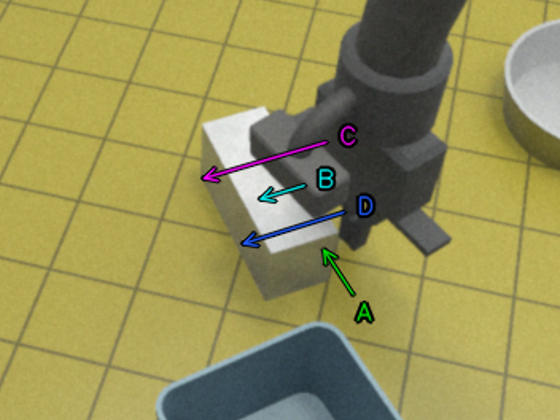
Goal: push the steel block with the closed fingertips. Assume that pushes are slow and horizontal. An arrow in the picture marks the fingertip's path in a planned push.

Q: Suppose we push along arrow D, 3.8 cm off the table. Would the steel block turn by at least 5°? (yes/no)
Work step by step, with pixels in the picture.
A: The push goes from (344, 212) to (243, 243).
In the picture, it goes mostly left.
The center of mass is at (264, 202). Projected to the push's height, it's at (265, 191).
The push's line passes below the center of mass.
Pushing left, below the center of mass, turns it clockwise.
Answer: yes
